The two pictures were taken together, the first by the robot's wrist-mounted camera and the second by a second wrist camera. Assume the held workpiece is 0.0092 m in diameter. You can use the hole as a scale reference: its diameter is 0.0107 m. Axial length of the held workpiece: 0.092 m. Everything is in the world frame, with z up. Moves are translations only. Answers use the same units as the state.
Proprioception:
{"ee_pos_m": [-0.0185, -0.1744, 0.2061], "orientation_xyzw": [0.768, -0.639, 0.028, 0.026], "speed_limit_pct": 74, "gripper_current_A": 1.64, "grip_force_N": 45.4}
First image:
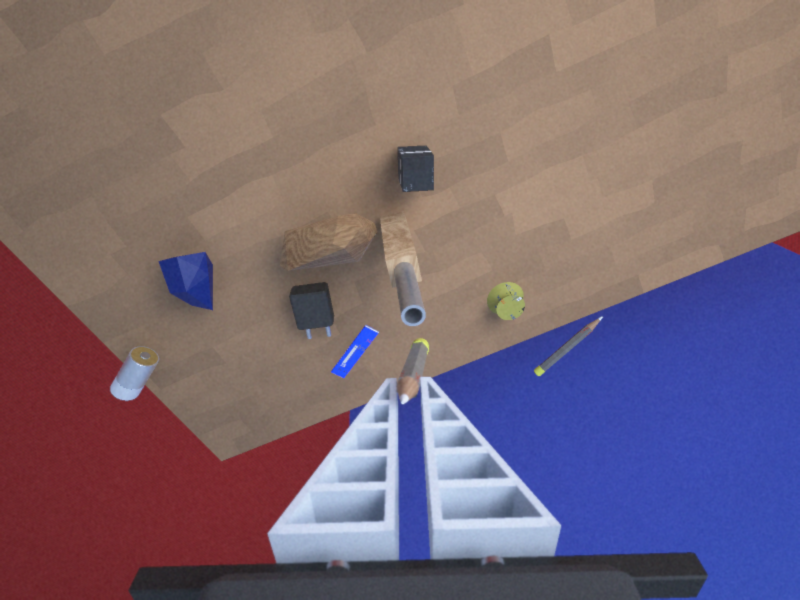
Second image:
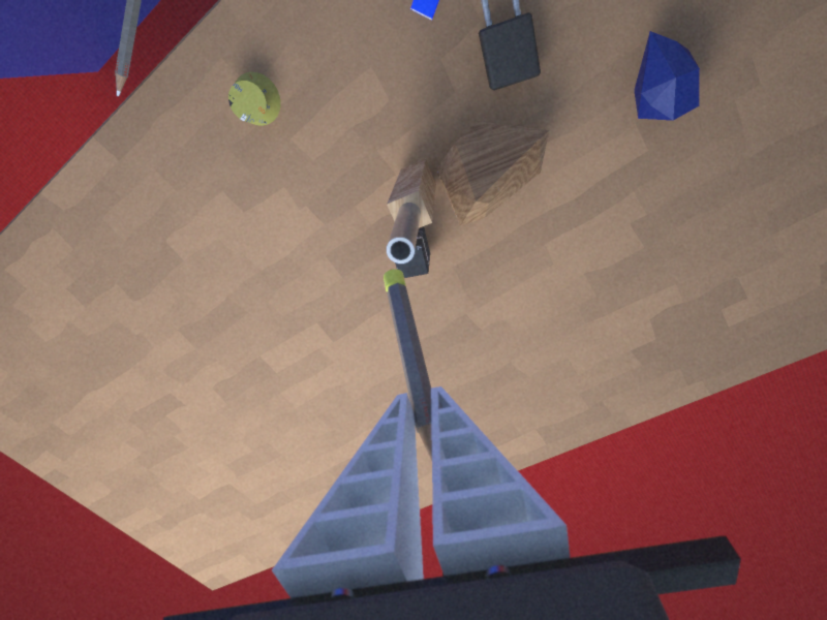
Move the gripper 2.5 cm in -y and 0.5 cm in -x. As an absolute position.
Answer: [-0.0235, -0.1994, 0.2061]
